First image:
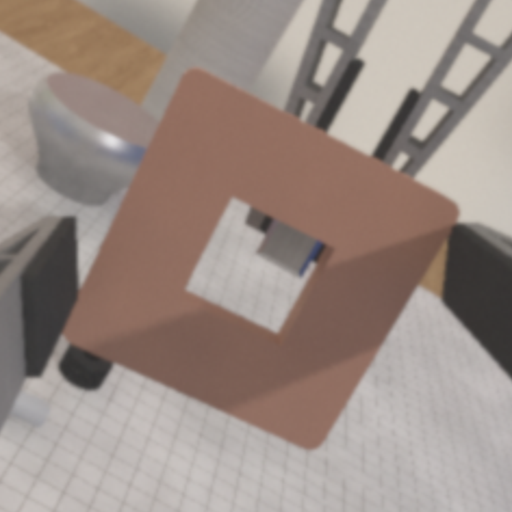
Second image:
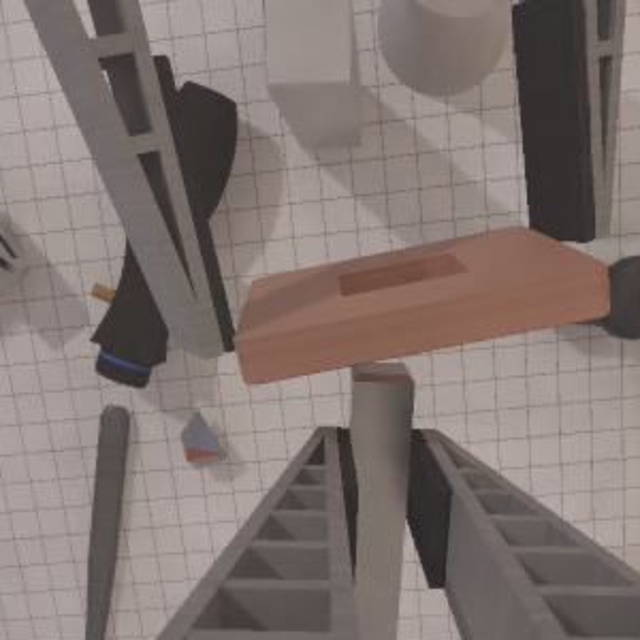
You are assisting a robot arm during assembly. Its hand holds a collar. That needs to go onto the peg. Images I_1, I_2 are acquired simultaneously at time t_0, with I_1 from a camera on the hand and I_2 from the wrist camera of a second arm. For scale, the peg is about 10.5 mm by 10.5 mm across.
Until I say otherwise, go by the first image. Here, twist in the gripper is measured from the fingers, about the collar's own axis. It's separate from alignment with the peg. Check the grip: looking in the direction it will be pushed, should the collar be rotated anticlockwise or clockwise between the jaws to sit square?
It should be rotated anticlockwise between the jaws.
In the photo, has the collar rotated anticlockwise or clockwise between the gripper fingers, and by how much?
It has rotated 26° clockwise between the fingers.
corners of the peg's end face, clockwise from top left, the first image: [282, 216], [319, 236], [298, 272], [262, 252]
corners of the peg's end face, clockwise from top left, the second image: [357, 361], [403, 363], [408, 374], [359, 373]
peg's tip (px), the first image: [290, 244]
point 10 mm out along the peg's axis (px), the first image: [284, 253]
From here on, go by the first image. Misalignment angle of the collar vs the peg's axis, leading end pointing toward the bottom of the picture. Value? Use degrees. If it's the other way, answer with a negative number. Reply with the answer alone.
-5
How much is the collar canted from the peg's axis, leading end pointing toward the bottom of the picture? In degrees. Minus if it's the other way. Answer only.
-5
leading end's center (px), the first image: [254, 263]
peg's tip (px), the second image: [382, 368]
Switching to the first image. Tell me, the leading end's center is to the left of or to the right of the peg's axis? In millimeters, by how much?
left, 5.7 mm
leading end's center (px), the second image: [405, 313]
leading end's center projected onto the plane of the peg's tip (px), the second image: [402, 362]
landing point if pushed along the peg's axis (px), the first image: [260, 256]
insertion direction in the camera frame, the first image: [0.19, -0.23, 0.96]
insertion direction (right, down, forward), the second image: [-0.03, 0.91, 0.40]
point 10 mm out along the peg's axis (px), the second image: [385, 309]
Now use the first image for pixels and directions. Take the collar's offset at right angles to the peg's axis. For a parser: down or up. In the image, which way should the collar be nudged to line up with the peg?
up
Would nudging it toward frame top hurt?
No
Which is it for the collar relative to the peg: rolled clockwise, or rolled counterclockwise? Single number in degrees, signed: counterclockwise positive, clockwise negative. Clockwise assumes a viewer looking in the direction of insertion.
1
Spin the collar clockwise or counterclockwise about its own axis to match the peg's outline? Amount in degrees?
clockwise, 1 degree
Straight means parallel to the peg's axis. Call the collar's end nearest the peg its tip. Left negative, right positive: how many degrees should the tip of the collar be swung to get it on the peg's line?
12°
